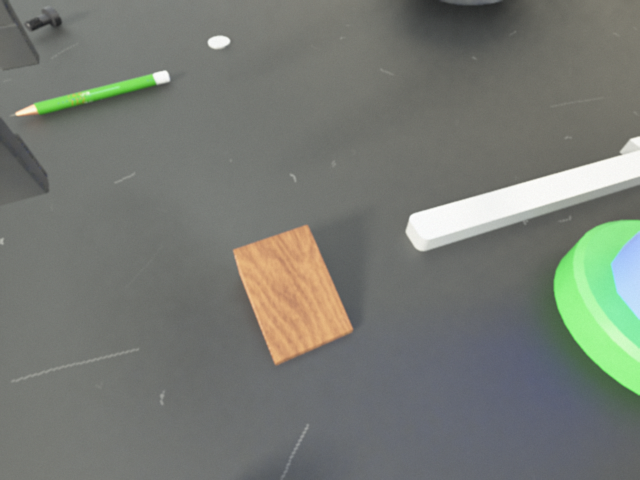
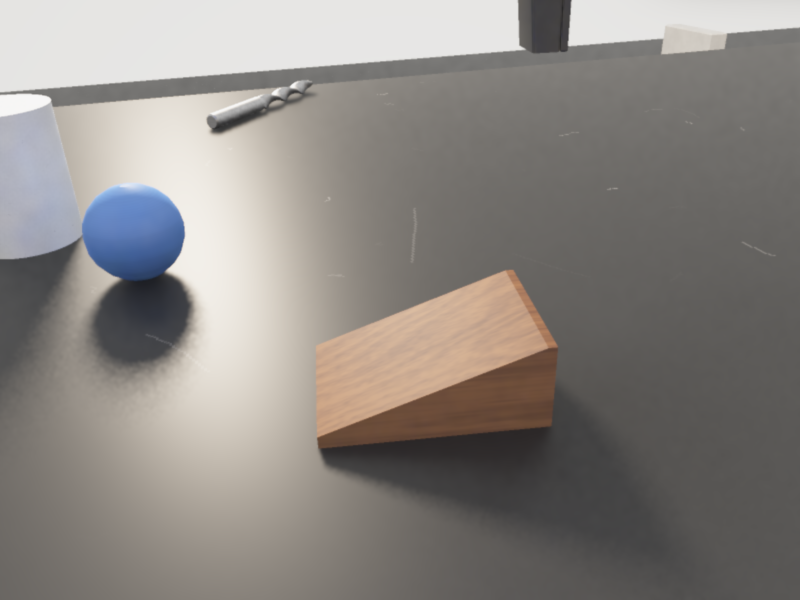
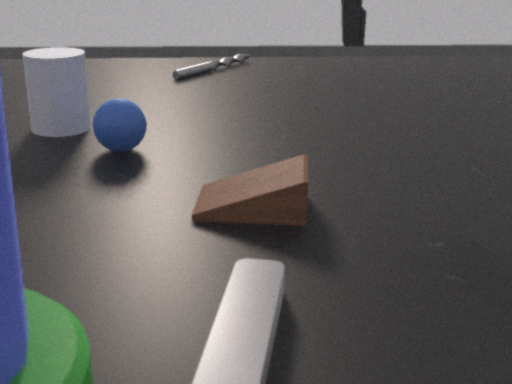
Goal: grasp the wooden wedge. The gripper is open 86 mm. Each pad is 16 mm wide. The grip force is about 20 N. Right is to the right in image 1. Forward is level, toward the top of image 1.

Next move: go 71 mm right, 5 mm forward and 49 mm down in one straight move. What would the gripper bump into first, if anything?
The wooden wedge
